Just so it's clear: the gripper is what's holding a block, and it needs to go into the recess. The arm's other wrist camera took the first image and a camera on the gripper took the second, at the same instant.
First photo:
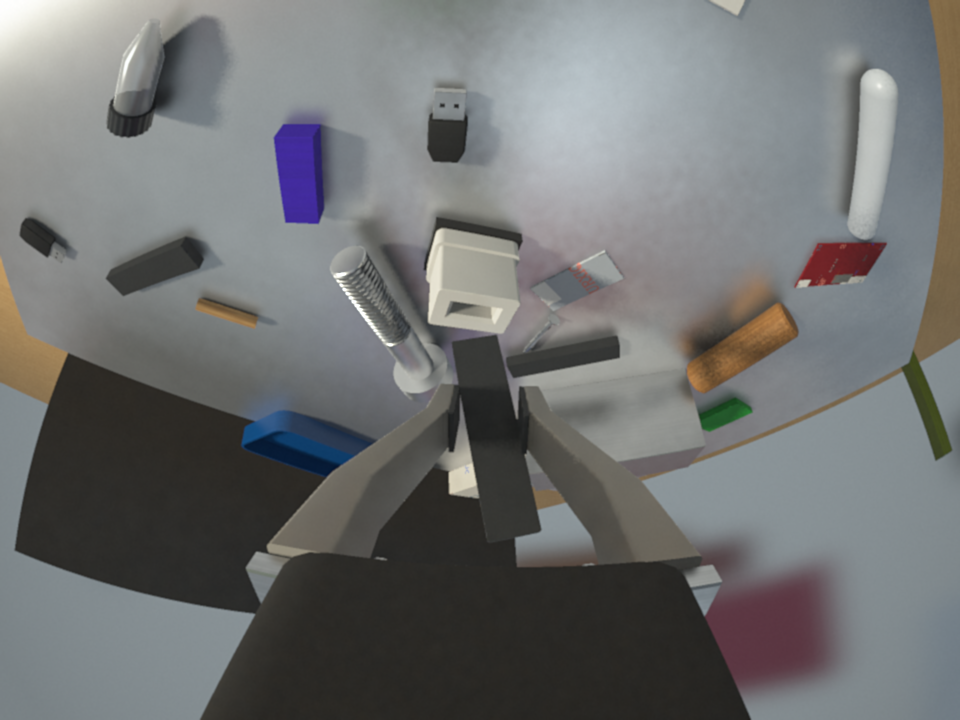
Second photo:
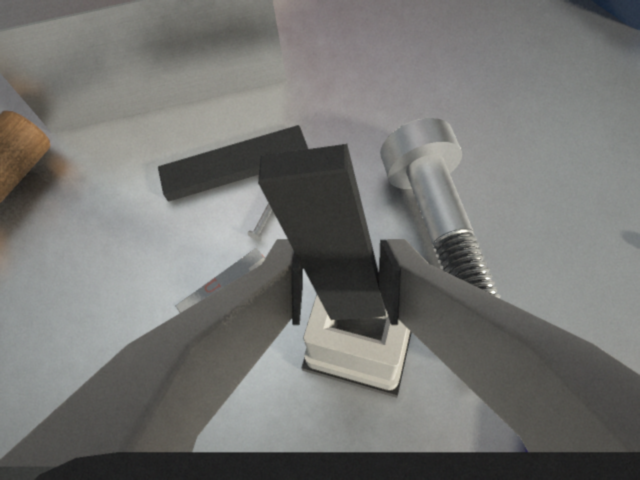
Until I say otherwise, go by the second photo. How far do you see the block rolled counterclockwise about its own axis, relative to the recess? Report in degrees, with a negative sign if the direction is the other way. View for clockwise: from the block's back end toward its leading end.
16
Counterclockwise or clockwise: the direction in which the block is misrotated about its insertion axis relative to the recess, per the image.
counterclockwise
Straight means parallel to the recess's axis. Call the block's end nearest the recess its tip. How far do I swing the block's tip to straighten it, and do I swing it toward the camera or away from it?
4°, away from the camera
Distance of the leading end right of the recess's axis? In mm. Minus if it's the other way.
0.0
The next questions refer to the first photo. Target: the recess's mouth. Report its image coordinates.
(473, 313)
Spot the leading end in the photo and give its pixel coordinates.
(474, 341)
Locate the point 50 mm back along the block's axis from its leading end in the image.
(497, 454)
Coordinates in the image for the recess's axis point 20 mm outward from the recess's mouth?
(474, 350)
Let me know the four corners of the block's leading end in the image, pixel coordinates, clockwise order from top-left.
(452, 341), (495, 334), (494, 342), (453, 348)
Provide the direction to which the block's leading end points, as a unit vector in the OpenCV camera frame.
[-0.19, -0.87, 0.45]
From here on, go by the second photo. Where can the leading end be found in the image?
(357, 308)
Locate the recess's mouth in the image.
(357, 321)
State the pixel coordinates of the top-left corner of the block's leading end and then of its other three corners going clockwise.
(332, 302), (383, 298), (384, 315), (332, 319)
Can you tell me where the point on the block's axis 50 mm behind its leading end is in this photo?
(331, 237)
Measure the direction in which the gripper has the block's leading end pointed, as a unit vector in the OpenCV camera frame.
[0.21, 0.50, 0.84]
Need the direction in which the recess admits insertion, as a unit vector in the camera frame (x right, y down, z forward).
[0.07, 0.45, 0.89]
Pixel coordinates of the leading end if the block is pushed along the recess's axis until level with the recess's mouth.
(357, 322)
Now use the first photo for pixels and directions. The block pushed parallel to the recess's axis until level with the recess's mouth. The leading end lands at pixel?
(473, 313)
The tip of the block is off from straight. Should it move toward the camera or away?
away
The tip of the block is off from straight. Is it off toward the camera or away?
toward
